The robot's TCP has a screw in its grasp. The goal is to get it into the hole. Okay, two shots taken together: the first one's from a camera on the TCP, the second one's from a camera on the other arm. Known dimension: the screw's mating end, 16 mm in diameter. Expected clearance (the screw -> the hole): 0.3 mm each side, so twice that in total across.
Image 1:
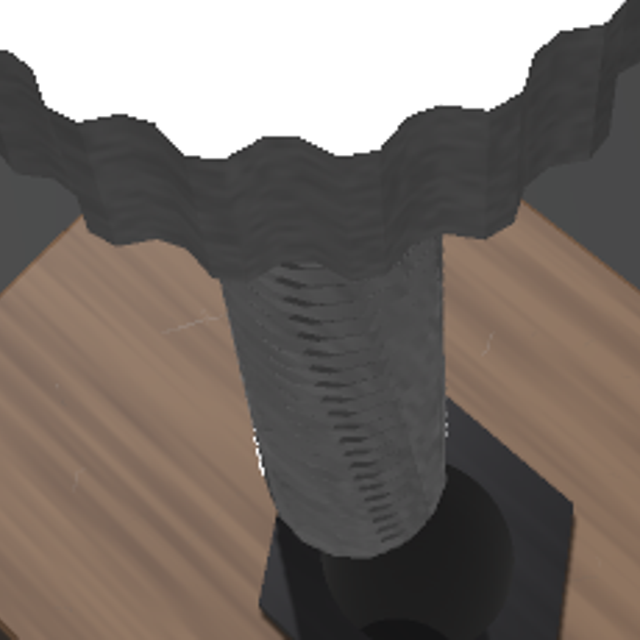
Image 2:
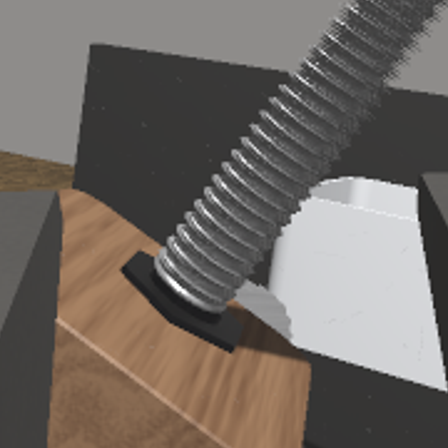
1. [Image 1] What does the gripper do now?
Swing the screw's rear end 2° right, pivoting on its tip. Shift the screw 5.8 mm right and 5.5 mm to the near side. Then slide it straight in.
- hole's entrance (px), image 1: (417, 552)
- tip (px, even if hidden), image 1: (353, 467)
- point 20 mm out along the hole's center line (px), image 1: (424, 483)
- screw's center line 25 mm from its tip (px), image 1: (341, 360)
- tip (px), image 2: (187, 285)
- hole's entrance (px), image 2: (185, 296)
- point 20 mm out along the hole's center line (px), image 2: (247, 211)
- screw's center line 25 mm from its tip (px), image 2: (270, 175)
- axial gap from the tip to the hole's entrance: 4.1 mm
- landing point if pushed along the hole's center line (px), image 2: (174, 303)
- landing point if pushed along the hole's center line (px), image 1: (353, 481)
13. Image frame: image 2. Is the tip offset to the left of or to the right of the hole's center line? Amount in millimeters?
left, 0.8 mm
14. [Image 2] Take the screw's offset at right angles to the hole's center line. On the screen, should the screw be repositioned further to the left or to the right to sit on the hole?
It should be repositioned further to the right.
